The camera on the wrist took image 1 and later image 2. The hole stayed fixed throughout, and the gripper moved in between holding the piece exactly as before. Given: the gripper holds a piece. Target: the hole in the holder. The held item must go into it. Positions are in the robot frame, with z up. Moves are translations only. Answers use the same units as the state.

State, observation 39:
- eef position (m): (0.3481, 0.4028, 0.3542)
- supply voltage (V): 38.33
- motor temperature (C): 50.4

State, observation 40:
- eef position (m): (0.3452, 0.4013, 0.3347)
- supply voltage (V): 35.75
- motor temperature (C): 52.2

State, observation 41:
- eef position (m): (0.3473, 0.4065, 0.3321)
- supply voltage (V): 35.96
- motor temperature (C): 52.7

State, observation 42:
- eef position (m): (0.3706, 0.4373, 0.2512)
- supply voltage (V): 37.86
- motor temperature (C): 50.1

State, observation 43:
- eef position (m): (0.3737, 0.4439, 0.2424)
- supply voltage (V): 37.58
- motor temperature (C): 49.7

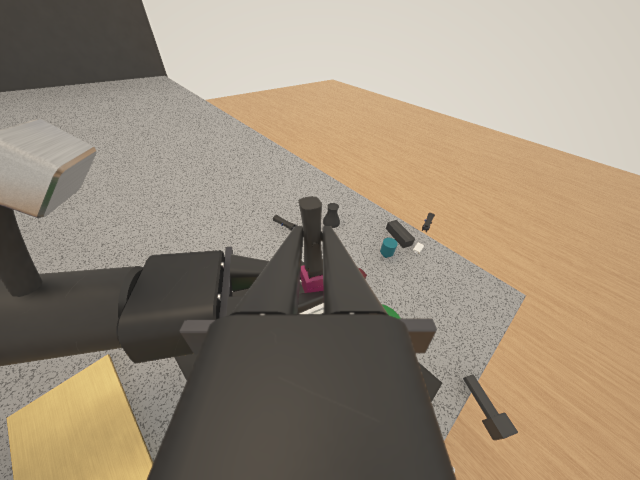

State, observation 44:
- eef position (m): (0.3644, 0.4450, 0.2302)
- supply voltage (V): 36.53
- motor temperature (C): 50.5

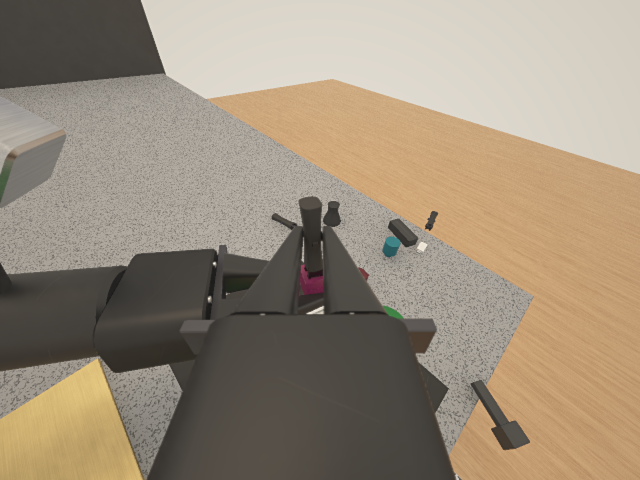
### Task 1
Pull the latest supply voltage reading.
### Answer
36.53 V
